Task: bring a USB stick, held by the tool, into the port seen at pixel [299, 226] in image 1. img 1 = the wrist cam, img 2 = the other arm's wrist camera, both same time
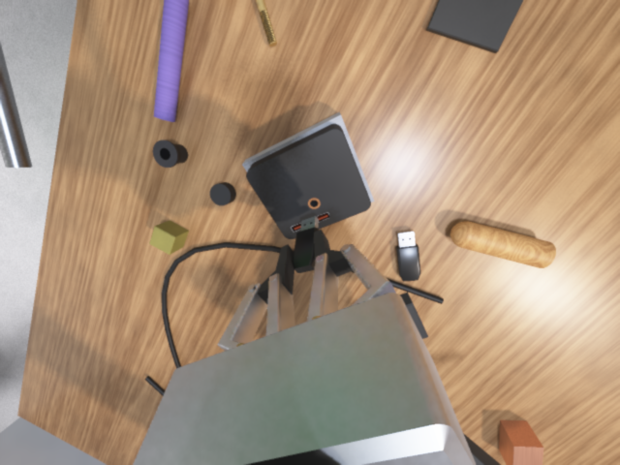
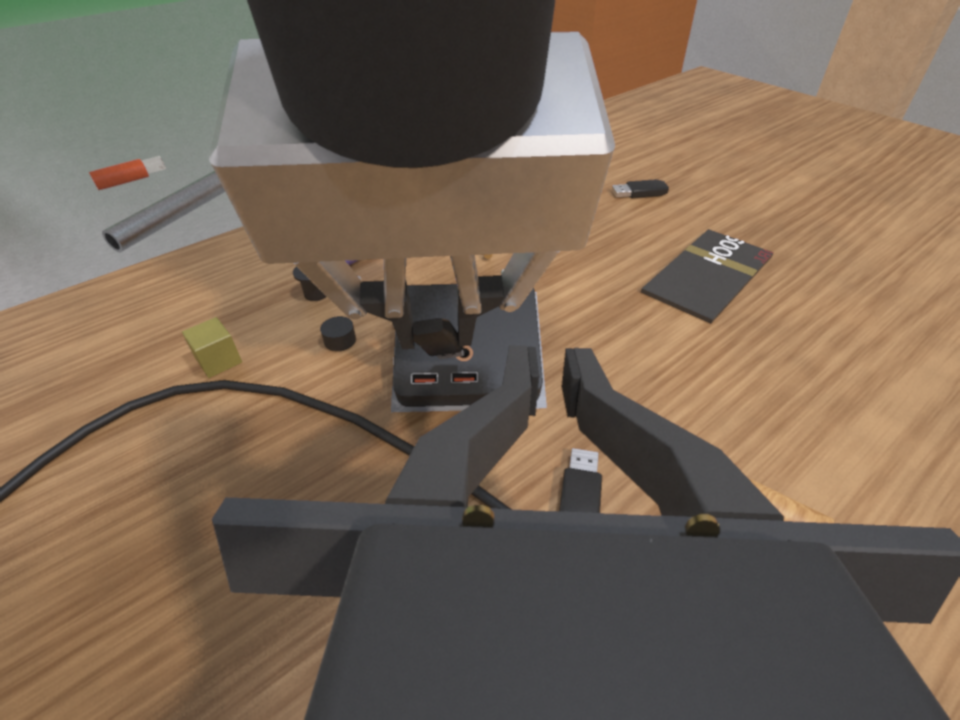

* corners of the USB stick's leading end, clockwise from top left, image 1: [301, 220], [315, 215], [318, 219], [304, 224]
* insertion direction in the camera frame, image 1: [0.02, -0.56, 0.83]
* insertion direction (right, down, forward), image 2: [0.01, 0.46, 0.89]
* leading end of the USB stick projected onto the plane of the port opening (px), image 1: [310, 212]

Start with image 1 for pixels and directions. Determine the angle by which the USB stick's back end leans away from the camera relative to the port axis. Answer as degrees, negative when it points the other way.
16

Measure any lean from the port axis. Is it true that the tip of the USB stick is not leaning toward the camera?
No
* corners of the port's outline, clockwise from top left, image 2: [412, 374], [437, 373], [436, 382], [411, 383]

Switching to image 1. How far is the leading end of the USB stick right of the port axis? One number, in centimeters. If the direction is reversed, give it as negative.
0.81

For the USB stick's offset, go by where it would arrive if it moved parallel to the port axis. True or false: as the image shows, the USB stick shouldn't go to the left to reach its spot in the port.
False
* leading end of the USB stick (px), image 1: [310, 220]
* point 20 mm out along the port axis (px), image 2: [420, 359]
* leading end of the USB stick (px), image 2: [451, 353]
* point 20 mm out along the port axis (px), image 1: [297, 241]
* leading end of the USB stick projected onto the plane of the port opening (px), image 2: [452, 363]
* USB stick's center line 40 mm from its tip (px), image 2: [429, 327]
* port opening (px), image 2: [424, 378]

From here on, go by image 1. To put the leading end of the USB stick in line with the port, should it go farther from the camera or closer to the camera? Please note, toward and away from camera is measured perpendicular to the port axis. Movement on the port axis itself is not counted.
farther

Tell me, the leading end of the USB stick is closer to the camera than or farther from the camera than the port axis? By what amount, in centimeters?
closer, 1.35 cm

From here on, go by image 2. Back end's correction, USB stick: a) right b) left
a
